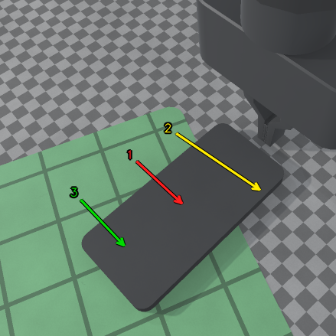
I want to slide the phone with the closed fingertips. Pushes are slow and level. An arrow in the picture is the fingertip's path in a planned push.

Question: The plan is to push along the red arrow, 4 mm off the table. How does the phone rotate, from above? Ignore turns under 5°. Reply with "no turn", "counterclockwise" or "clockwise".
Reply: no turn
